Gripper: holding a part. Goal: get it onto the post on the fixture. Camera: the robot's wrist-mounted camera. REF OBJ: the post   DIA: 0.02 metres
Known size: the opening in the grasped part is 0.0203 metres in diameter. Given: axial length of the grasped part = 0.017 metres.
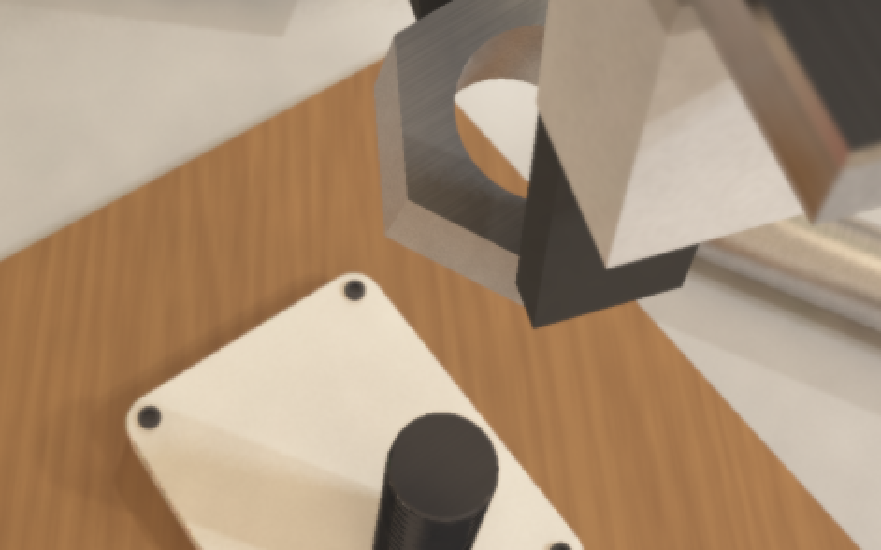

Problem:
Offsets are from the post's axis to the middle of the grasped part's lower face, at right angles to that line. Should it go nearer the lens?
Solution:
Yes

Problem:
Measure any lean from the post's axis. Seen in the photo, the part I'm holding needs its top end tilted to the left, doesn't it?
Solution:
Yes

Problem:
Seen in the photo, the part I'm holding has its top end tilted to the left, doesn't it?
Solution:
No

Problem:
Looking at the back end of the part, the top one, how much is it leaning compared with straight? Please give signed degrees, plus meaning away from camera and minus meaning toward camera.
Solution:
-14.8°

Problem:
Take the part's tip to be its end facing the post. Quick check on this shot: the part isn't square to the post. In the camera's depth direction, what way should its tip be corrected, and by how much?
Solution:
Toward the camera, 14.8°

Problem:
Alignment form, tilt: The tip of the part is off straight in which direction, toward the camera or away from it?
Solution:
The tip is off straight by 14.8° away from the camera.
